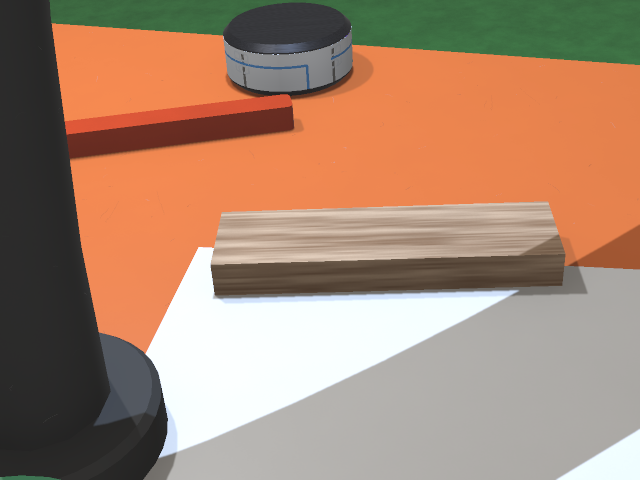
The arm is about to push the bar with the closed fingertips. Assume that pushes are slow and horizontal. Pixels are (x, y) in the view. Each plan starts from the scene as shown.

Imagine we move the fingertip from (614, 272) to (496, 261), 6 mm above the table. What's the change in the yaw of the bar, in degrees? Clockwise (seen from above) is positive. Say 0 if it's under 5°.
0

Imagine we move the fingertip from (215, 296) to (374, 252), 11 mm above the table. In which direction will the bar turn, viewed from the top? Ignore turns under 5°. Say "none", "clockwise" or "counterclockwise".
clockwise

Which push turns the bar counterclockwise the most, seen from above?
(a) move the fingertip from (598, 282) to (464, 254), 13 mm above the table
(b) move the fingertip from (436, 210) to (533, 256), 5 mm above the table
(a)

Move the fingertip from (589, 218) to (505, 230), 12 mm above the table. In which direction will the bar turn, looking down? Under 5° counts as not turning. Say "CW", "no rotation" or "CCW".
no rotation

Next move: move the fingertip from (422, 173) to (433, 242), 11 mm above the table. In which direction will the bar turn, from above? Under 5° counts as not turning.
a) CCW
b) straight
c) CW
c

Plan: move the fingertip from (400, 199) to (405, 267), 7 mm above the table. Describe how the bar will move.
It slides, and turns clockwise by about 30° (seen from above).
